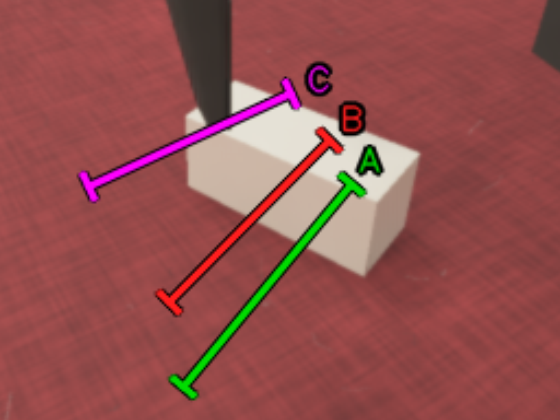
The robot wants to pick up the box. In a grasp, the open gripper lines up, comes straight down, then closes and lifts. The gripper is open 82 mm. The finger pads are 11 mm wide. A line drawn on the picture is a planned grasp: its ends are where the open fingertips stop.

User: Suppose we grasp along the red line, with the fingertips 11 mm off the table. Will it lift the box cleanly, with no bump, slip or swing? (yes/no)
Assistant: yes
